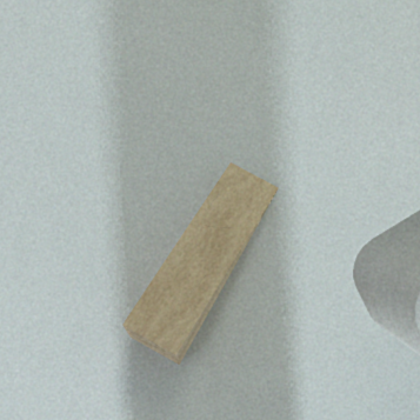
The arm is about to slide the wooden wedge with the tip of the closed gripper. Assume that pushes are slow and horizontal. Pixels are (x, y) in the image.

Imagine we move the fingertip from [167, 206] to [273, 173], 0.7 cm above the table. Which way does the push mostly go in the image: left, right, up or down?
right

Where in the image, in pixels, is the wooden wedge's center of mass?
[190, 281]

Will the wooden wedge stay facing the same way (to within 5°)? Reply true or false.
false
